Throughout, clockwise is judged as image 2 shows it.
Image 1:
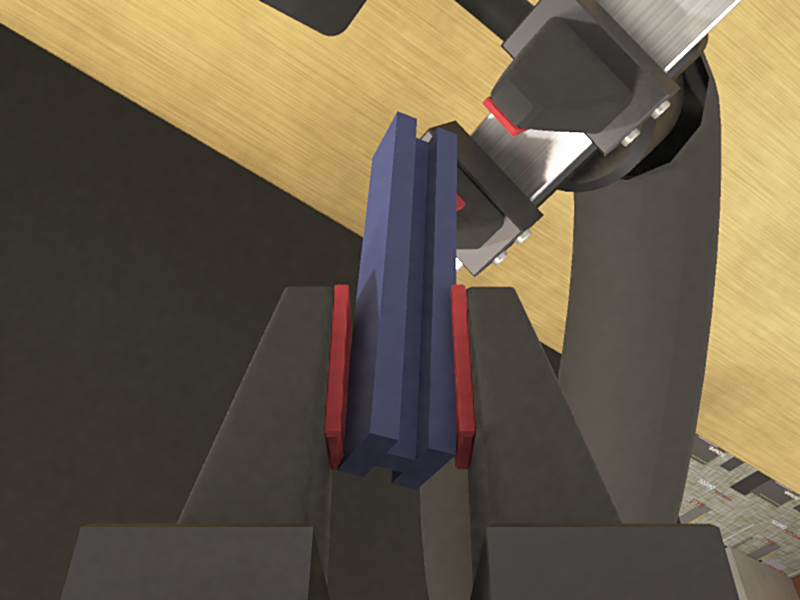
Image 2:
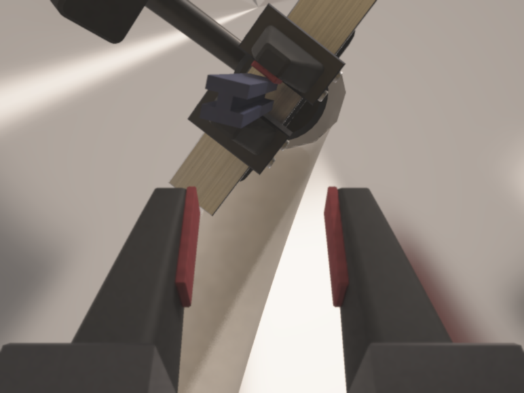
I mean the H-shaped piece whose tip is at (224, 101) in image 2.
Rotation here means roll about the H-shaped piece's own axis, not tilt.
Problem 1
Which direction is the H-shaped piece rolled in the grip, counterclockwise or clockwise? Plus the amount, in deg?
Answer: counterclockwise, 24°
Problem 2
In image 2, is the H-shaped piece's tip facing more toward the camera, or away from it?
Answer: toward
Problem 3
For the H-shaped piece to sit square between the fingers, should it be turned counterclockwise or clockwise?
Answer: clockwise
